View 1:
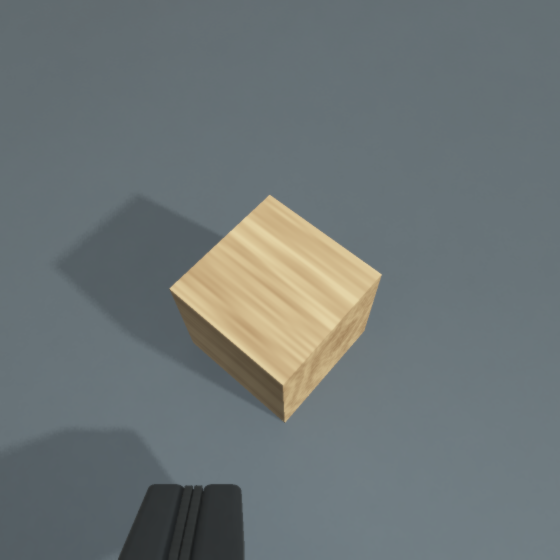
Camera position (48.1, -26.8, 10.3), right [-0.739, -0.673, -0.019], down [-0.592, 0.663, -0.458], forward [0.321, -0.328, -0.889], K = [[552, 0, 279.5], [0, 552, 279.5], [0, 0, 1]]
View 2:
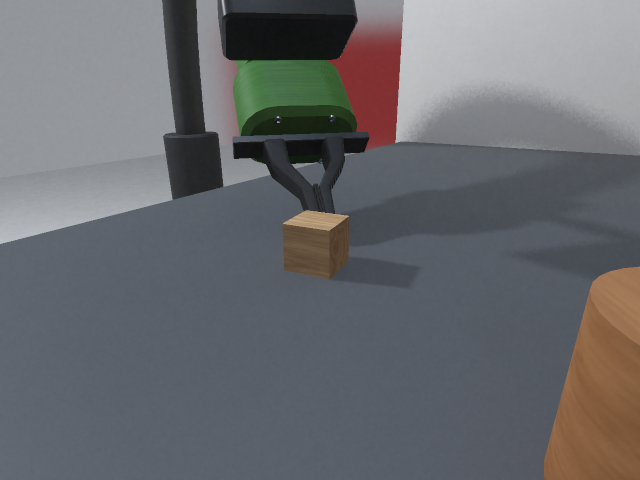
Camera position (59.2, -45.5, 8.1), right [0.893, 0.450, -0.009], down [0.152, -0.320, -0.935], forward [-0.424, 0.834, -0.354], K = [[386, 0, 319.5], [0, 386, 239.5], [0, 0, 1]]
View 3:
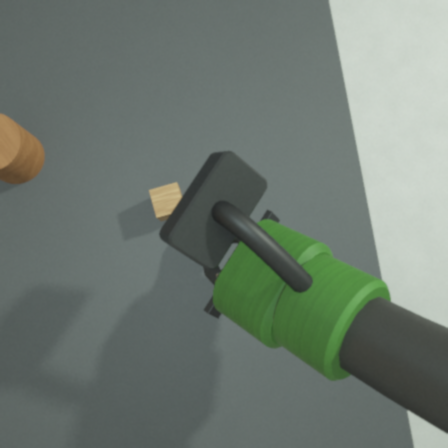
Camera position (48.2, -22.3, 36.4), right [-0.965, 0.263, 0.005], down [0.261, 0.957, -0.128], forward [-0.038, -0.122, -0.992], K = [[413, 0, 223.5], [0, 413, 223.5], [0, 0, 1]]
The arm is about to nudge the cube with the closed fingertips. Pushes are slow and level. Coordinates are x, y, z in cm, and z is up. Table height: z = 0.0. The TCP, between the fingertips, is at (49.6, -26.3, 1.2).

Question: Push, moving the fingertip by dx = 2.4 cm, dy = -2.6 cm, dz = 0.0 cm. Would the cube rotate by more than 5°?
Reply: Yes.

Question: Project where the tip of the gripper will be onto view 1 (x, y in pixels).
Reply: (206, 306)

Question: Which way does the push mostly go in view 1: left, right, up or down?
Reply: up

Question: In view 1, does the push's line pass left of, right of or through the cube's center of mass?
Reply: Left of it
